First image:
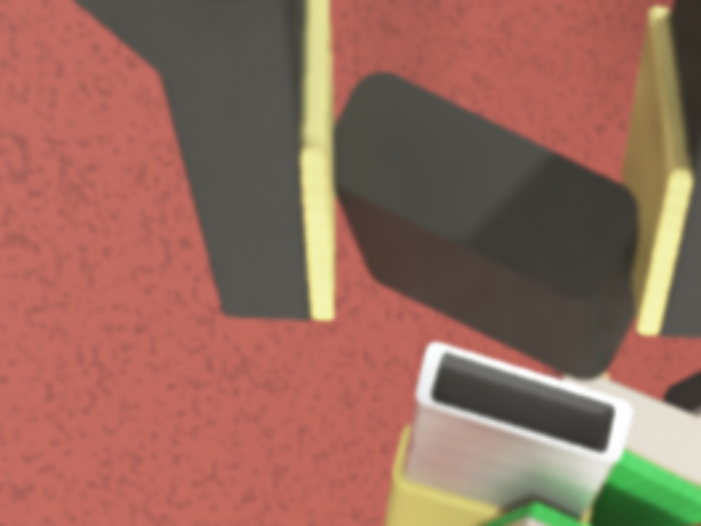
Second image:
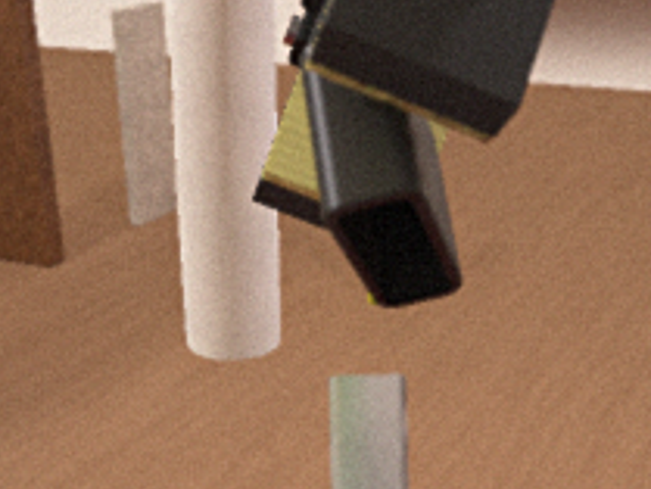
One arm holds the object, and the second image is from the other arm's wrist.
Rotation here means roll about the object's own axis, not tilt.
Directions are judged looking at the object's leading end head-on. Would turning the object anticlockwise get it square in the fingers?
no
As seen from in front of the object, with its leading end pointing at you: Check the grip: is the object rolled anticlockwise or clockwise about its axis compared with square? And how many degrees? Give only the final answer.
anticlockwise, 27 deg
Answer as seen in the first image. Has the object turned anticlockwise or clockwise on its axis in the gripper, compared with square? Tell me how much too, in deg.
clockwise, 27 deg
